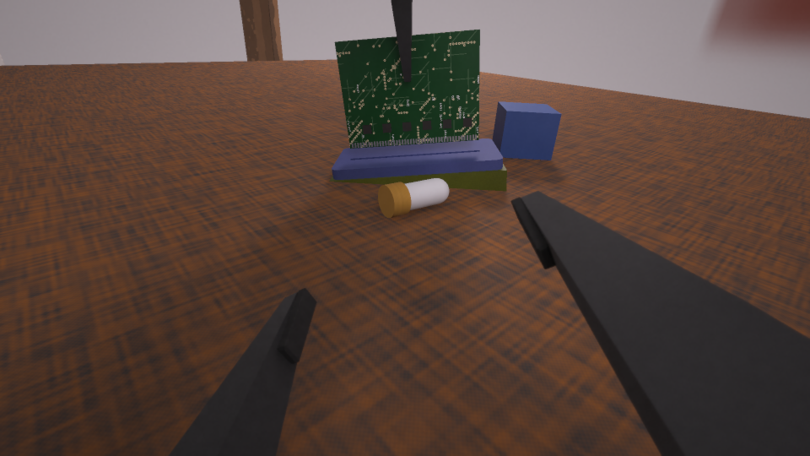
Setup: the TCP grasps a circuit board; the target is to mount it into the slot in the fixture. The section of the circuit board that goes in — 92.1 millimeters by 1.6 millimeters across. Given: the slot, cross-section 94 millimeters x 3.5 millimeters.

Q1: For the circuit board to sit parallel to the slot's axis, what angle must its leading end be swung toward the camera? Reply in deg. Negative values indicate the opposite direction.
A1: 0
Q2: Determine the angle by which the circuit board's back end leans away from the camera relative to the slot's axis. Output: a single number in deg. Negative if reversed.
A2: 0
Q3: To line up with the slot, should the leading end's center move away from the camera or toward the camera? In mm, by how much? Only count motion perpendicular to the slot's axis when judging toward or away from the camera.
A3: Unclear from this view: probably between 5.0 mm toward and 6.0 mm away. I'd look again from closer, or from another side.
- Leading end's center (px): (413, 144)
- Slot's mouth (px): (414, 155)
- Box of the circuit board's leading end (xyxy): [353, 139, 475, 148]
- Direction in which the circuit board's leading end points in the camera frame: [0.08, 0.88, 0.46]
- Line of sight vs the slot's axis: 73°
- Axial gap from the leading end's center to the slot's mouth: 8.1 mm
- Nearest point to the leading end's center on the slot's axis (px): (413, 144)
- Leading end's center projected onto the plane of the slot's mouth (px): (414, 155)
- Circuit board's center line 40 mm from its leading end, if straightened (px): (409, 85)
